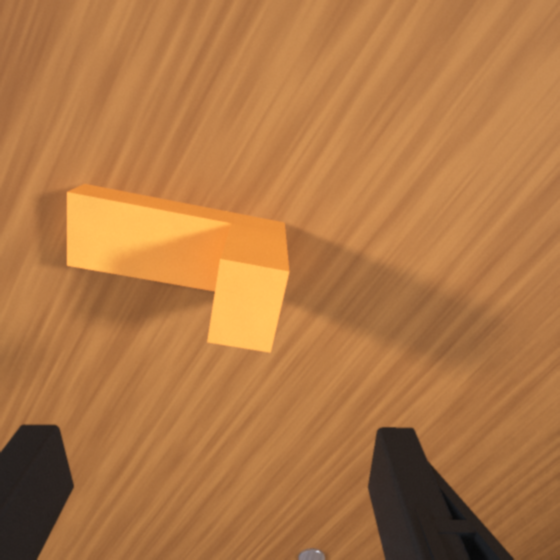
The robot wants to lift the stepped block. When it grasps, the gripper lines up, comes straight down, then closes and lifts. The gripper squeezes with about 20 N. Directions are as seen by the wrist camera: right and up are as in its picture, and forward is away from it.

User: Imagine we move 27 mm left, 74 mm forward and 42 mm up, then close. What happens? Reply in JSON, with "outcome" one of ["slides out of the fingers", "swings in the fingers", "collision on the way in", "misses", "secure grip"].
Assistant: {"outcome": "collision on the way in"}

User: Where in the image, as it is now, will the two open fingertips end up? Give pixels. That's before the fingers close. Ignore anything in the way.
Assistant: (95, 272) and (263, 275)

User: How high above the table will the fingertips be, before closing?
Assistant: 32 mm
